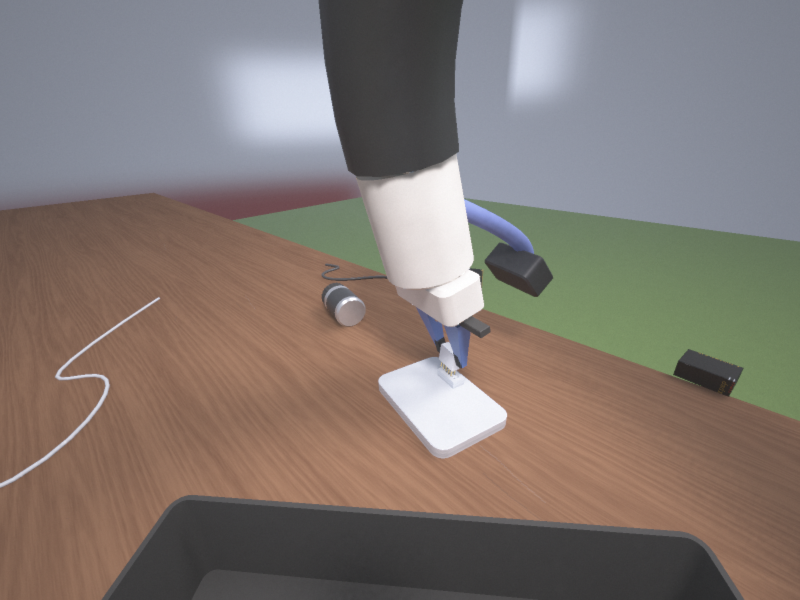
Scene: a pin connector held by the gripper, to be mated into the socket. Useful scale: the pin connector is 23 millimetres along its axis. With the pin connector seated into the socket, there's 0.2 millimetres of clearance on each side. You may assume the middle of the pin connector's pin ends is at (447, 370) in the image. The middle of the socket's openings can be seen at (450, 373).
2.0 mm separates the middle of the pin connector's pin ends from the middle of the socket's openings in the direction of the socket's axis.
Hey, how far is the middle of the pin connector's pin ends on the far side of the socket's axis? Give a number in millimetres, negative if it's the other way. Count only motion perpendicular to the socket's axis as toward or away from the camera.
1
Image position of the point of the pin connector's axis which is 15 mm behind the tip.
(450, 356)
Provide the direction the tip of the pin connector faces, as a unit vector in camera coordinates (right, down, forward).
[-0.08, 0.87, 0.48]
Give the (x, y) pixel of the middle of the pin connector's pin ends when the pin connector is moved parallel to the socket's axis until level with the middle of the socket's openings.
(447, 372)
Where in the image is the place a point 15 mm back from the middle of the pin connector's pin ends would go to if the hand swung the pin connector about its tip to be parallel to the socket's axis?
(448, 355)
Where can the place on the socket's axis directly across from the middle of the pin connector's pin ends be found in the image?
(450, 371)
